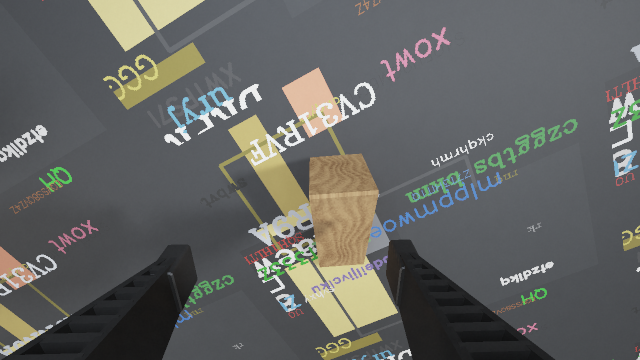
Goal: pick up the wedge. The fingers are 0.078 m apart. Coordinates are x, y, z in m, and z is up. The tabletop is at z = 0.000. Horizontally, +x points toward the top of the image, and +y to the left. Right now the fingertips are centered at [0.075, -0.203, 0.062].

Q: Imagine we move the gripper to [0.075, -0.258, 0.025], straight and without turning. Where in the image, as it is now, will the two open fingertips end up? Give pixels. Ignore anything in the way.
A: [326, 214] and [474, 211]

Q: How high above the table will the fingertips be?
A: 0.025 m

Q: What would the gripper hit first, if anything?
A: The wedge
